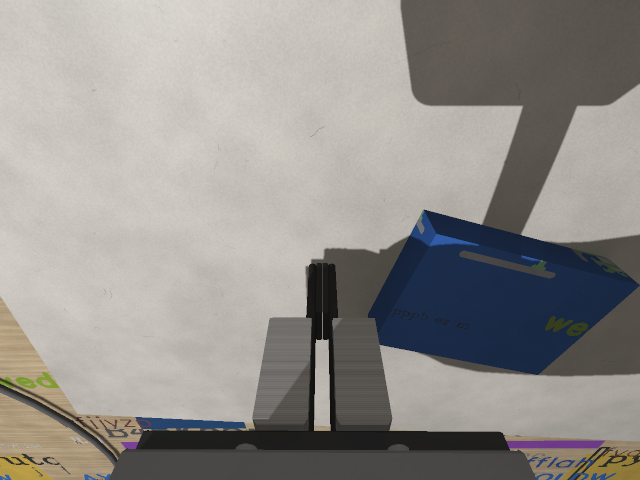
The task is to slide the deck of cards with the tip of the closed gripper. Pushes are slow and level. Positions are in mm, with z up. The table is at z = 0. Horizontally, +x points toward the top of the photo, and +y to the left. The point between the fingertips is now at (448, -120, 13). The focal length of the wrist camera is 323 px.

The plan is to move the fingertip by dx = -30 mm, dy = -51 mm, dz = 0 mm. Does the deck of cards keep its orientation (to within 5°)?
No.

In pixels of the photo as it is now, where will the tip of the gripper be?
(428, 324)

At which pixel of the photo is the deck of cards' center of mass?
(487, 301)

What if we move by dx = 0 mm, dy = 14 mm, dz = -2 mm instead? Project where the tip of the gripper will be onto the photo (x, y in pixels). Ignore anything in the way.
(289, 273)

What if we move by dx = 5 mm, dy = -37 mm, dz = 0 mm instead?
(411, 268)

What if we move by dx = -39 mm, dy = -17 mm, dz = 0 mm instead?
(355, 336)
